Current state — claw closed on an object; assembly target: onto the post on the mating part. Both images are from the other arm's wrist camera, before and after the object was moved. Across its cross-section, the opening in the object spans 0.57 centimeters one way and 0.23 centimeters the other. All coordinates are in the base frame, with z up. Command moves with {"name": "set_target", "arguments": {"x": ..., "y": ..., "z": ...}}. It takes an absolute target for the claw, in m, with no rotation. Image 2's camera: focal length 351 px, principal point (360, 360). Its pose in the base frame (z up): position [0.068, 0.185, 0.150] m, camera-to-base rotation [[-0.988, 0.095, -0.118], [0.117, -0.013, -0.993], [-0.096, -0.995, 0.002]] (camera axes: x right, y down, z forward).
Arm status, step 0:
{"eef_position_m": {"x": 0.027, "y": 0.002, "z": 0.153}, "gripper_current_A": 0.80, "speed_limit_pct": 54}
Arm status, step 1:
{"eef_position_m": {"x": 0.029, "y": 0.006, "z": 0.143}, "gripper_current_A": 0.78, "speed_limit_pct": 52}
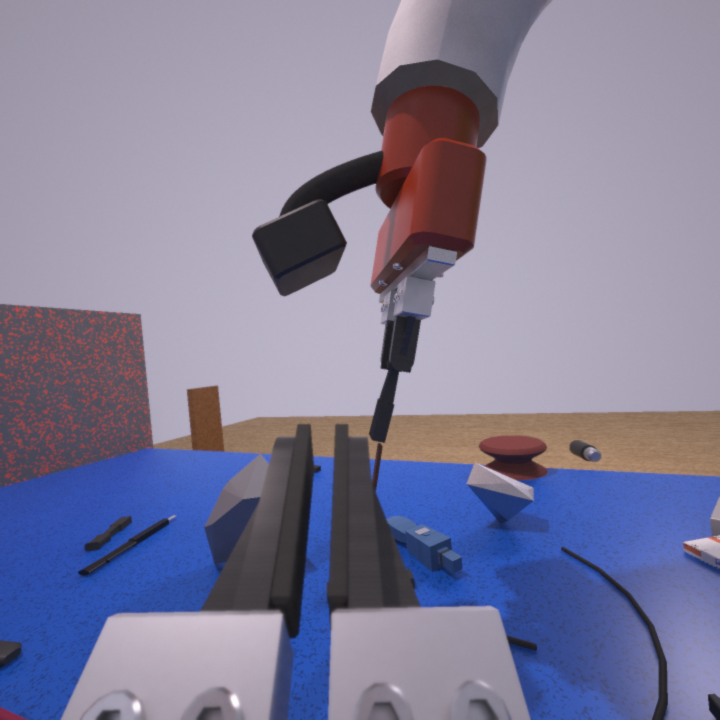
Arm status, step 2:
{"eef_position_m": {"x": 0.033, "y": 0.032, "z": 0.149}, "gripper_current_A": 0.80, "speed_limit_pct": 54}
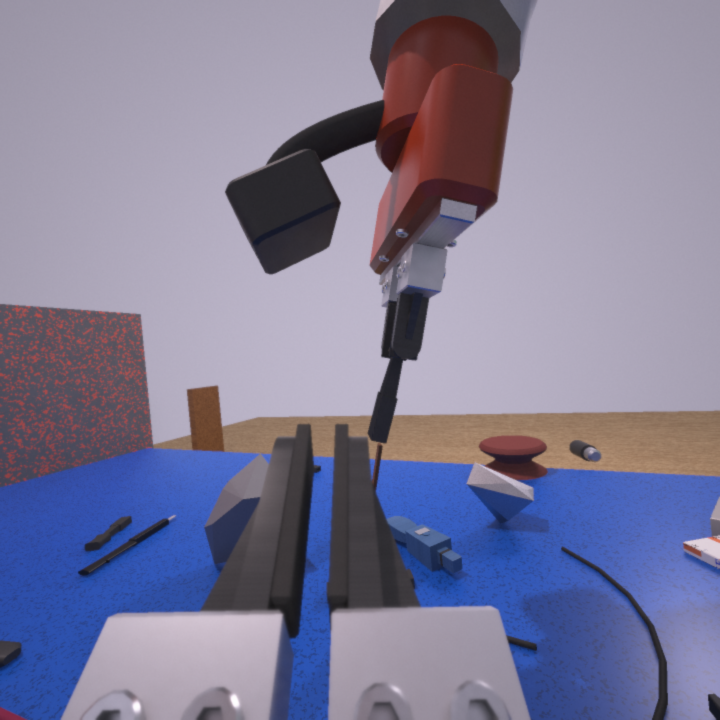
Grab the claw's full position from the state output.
{"x": 0.033, "y": 0.032, "z": 0.149}
